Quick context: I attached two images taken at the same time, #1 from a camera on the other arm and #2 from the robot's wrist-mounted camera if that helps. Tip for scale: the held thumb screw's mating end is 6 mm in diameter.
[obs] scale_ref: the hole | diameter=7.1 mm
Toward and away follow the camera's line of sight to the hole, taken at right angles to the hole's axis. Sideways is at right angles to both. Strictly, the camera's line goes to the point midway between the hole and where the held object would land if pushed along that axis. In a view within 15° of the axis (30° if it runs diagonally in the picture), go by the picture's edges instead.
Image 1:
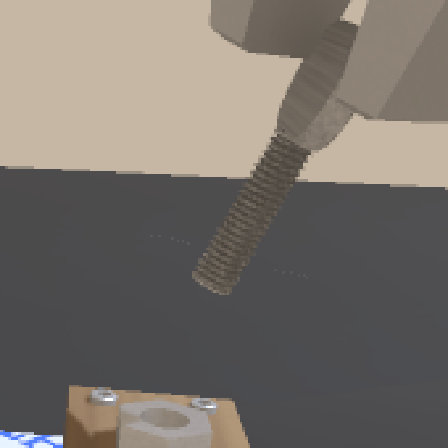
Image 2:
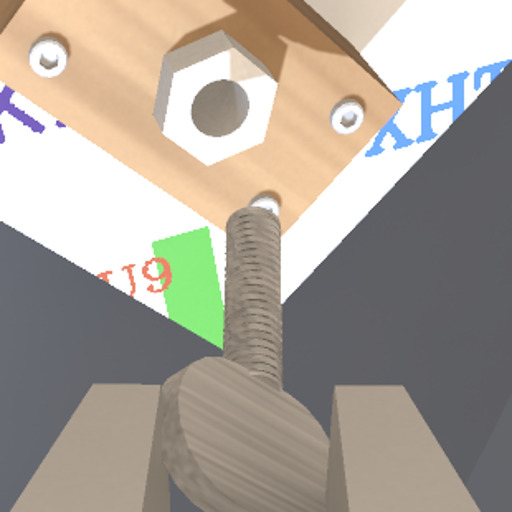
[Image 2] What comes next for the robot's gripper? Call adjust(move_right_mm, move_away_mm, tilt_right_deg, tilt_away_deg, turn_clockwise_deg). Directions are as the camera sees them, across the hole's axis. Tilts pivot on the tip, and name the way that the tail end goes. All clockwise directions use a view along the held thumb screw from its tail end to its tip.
adjust(3.2, -2.4, 21, -5, 0)
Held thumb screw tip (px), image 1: x=210, y=284
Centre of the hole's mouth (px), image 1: x=164, y=418
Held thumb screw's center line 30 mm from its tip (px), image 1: x=331, y=77
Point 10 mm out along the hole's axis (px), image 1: x=173, y=351
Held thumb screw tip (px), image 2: x=253, y=224
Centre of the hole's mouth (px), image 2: x=220, y=108
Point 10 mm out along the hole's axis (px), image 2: x=244, y=149
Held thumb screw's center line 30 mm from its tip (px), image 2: x=251, y=463
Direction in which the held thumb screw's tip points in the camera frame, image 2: [0.01, -0.85, 0.53]
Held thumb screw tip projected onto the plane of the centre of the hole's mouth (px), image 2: x=206, y=139
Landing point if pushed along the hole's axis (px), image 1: x=190, y=417
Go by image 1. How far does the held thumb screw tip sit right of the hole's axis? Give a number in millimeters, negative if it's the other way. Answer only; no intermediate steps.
4
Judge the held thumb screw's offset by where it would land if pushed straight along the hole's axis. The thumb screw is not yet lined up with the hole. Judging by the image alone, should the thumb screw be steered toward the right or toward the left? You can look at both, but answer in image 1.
Toward the left
